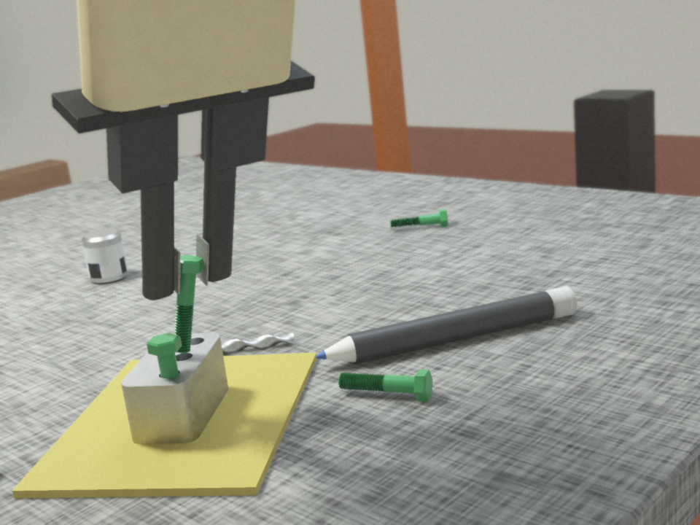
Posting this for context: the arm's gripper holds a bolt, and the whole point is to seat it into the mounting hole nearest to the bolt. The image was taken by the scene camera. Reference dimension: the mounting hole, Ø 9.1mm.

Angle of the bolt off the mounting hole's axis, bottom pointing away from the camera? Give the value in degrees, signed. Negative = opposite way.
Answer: -1
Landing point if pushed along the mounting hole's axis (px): (182, 356)
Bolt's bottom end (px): (181, 350)
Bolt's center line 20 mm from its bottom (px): (184, 307)
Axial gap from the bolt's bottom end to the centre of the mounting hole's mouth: 3 mm
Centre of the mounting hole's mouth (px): (182, 356)
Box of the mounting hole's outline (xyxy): [172, 352, 192, 361]

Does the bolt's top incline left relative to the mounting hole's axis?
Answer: No
